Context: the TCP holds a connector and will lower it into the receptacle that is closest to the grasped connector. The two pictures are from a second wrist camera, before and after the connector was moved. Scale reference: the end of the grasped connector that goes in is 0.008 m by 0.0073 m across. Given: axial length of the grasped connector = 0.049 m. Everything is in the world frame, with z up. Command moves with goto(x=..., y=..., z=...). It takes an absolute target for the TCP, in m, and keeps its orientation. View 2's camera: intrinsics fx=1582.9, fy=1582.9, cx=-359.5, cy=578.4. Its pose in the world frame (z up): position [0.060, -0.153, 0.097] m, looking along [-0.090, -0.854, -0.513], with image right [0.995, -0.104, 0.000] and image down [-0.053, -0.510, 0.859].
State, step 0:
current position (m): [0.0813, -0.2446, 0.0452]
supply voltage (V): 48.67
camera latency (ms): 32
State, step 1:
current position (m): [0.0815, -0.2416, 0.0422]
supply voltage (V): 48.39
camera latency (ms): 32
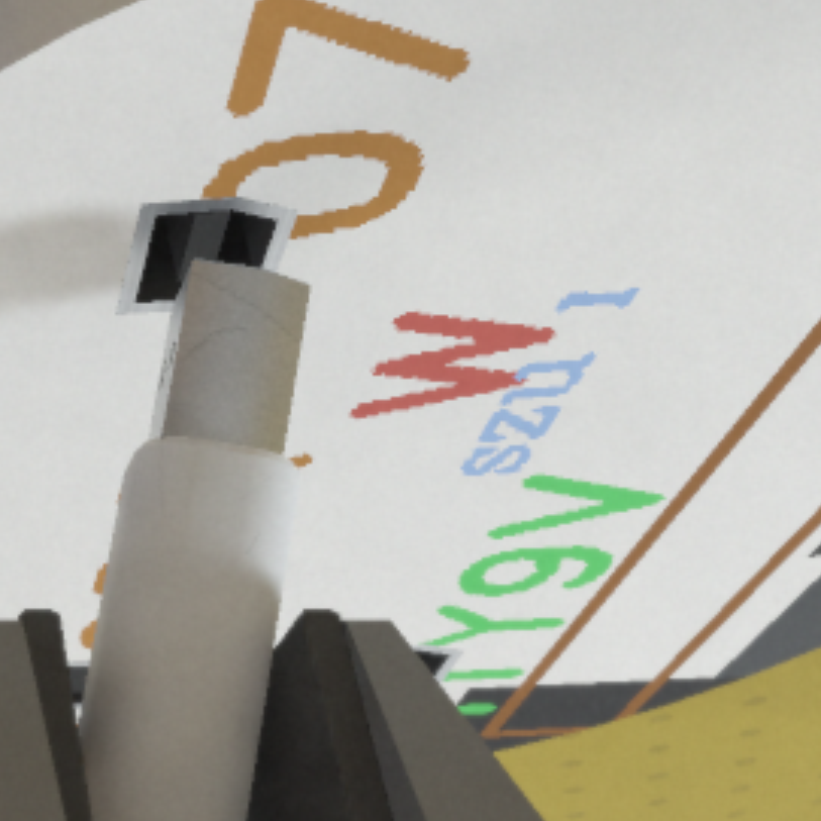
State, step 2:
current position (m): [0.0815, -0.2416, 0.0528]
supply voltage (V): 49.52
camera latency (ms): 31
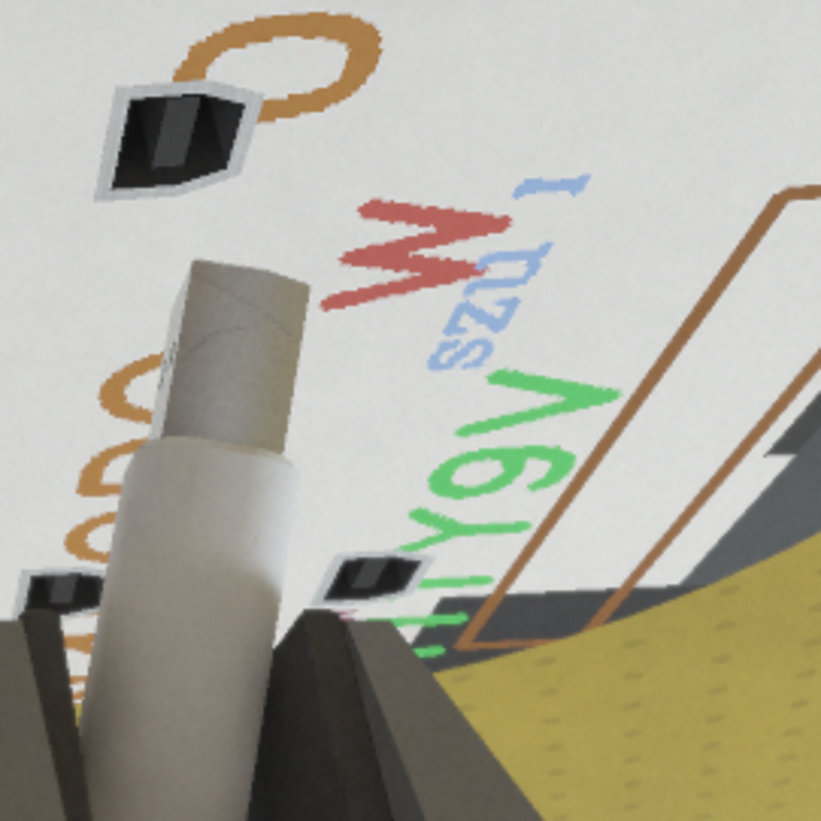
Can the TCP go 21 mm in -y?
goto(x=0.0815, y=-0.2626, z=0.0528)
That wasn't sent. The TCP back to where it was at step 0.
goto(x=0.0813, y=-0.2446, z=0.0452)
